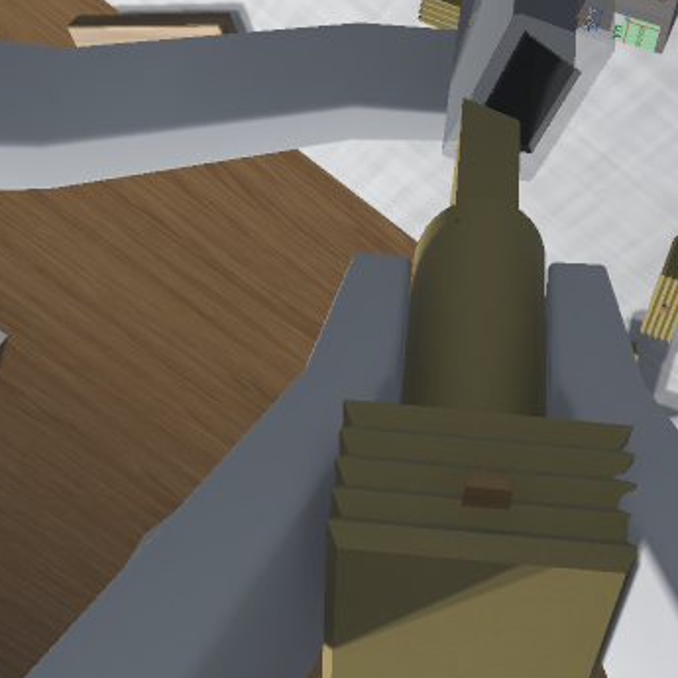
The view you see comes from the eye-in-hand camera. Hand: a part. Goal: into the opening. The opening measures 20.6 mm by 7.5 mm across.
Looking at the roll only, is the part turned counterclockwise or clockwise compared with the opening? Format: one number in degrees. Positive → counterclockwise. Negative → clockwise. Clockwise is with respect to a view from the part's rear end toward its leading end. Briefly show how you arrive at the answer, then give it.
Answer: Across its leading end, its midline runs from [456, 158] to [511, 164]
Matched to the opening, that would run from [458, 153] to [509, 169]
So it's rolled about 15° counterclockwise
Final answer: 15
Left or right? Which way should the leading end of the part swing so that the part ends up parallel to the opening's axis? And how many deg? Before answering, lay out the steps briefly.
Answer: Leading end at [483, 161]
50 mm back along its center line: [467, 521]
If it were straight, that would be at [446, 546]
The difference has a component of 19.7 px right
At about 10.71 px/mm, that's 19.7 / 10.71 = 1.8 mm
Its rear end leans asin(1.8 / 50) = 2° that way, so its leading end points left
Final answer: Right, 2°
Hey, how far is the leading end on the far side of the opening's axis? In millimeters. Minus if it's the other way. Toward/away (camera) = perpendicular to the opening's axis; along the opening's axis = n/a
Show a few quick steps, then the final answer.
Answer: Leading end at [483, 161], opening at [523, 103]
Gap along the axis ≈ 11.6 mm
Pushed straight in, it lands at [490, 94]
Its miss has a component of 6.4 px closer to the camera
Scale that way ≈ 5.71 px/mm
Offset = 6.4 / 5.71 = 1.1 mm
Final answer: -1.1
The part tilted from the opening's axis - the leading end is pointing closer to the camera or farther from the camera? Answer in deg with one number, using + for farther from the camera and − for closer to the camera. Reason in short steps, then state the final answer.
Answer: Leading end at [483, 161]
50 mm back along its center line: [467, 521]
If it were straight, that would be at [446, 546]
The difference has a component of 23.7 px closer to the camera
At about 4.86 px/mm, that's 23.7 / 4.86 = 4.9 mm
Its rear end leans asin(4.9 / 50) = 6° that way, so its leading end points farther from the camera
Final answer: 6
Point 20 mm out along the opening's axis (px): [514, 223]
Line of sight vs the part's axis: 41°
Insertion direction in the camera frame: [0.09, -0.76, 0.64]
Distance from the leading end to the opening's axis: 4.4 mm
